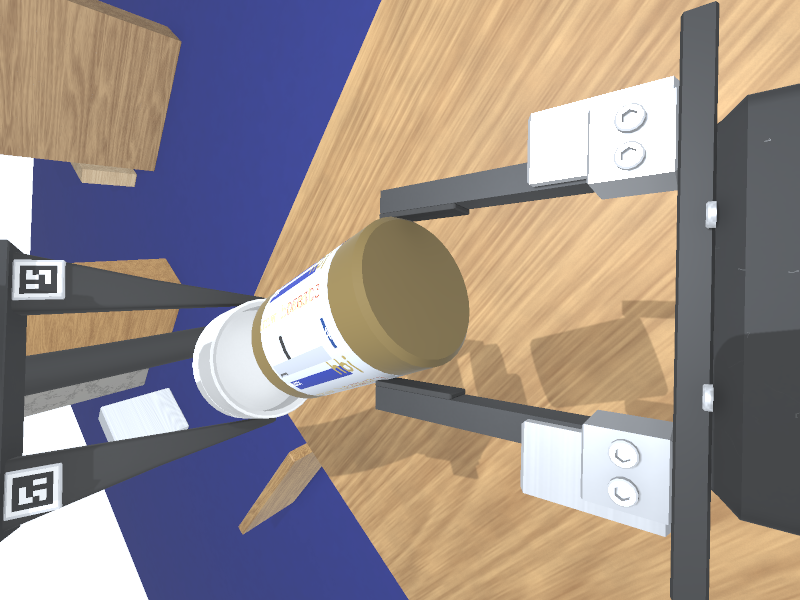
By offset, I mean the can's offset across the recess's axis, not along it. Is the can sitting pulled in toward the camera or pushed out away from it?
Pushed out away from the camera, 1.6 mm.

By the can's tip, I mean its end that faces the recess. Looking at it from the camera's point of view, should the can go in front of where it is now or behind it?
front

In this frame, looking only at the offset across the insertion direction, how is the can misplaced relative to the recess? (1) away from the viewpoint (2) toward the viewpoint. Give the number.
1

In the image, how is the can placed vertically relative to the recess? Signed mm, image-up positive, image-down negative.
+3.1 mm

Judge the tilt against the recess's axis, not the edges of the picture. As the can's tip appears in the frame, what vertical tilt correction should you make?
Tip tilted up

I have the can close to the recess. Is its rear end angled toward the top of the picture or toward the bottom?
Top

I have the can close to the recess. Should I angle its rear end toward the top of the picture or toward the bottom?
Bottom
